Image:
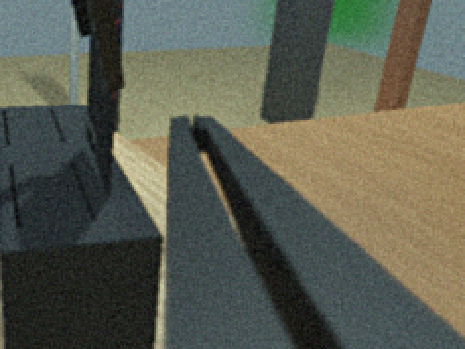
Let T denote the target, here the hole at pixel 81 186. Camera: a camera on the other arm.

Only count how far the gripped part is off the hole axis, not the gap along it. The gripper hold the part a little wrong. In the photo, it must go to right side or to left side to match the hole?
Left side

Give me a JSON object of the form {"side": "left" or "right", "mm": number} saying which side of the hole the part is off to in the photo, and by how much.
{"side": "right", "mm": 6}

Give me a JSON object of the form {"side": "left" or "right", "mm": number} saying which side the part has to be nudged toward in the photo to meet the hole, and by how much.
{"side": "left", "mm": 6}

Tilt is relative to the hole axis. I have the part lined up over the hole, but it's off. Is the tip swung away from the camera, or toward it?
Away from the camera.

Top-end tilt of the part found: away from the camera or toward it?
The top end is tilted 5° toward the camera.

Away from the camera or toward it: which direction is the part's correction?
Toward the camera.

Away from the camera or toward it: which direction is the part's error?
Away from the camera.
